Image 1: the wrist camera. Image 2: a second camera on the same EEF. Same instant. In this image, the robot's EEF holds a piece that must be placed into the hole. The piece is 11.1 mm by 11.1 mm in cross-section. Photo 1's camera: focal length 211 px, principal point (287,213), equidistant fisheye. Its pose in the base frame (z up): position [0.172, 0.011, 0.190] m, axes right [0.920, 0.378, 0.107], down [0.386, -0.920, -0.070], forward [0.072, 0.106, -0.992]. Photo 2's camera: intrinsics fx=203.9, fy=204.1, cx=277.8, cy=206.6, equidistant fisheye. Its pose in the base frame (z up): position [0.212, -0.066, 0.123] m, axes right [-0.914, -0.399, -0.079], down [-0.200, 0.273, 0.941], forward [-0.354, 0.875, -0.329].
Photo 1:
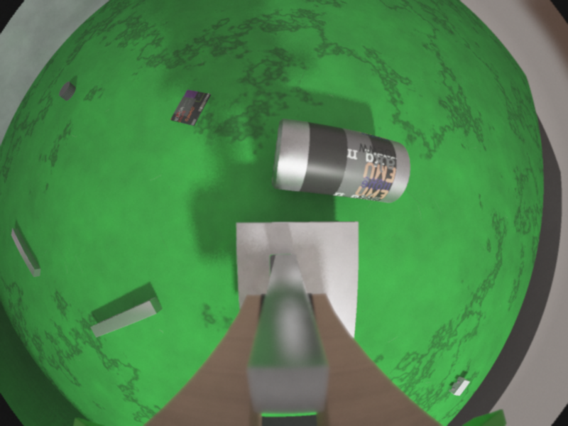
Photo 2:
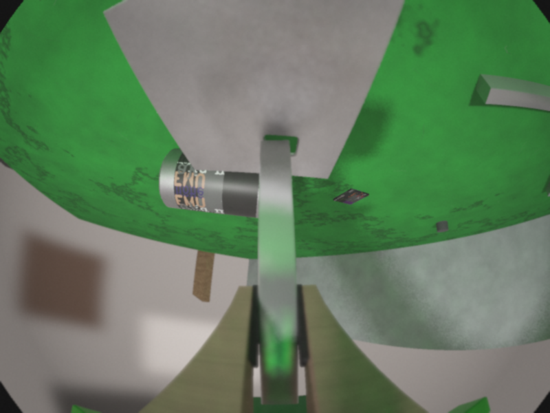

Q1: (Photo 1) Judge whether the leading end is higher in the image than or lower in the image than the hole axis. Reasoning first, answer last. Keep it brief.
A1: Leading end at (285,264), hole at (281,266)
Gap along the axis ≈ 0.9 mm
Pushed straight in, it lands at (285,264)
Its miss has a component of 1.9 px up in the image
Scale that way ≈ 1.77 px/mm
Offset = 1.9 / 1.77 = 1.1 mm
So: Higher
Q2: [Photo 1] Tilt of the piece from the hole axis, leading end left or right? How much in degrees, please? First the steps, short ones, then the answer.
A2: Leading end at (285,264)
50 mm back along its center line: (286,298)
If it were straight, that would be at (301,290)
The difference has a component of 15.2 px left
At about 3.15 px/mm, that's 15.2 / 3.15 = 4.8 mm
Its rear end leans asin(4.8 / 50) = 6° that way, so its leading end points right
So: Right, 6°
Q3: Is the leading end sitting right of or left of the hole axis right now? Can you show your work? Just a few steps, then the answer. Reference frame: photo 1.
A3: Leading end at (285,264), hole at (281,266)
Gap along the axis ≈ 0.9 mm
Pushed straight in, it lands at (285,264)
Its miss has a component of 3.9 px right
Scale that way ≈ 1.81 px/mm
Offset = 3.9 / 1.81 = 2.2 mm
So: Right
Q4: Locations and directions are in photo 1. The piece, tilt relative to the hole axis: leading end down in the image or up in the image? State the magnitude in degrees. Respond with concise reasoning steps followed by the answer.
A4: Leading end at (285,264)
50 mm back along its center line: (286,298)
If it were straight, that would be at (301,290)
The difference has a component of 7.5 px down in the image
At about 2.95 px/mm, that's 7.5 / 2.95 = 2.5 mm
Its rear end leans asin(2.5 / 50) = 3° that way, so its leading end points up in the image
So: Up, 3°
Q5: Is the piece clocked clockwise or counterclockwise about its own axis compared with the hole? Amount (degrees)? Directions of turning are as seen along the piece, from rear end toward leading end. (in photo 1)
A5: 0°
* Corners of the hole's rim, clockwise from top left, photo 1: (270,255), (293,254), (293,276), (270,277)
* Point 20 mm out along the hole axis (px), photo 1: (285,273)
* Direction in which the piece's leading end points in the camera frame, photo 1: [-0.01, 0.02, 1.00]
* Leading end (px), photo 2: (275,149)
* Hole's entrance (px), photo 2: (280,146)
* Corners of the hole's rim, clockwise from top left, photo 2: (264,135), (298,137), (295,156), (265,154)
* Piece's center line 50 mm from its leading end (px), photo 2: (277,282)
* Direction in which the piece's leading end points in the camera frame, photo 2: [-0.02, -0.93, 0.38]
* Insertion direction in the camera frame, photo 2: [0.08, -0.94, 0.33]
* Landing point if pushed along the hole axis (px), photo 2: (275,147)
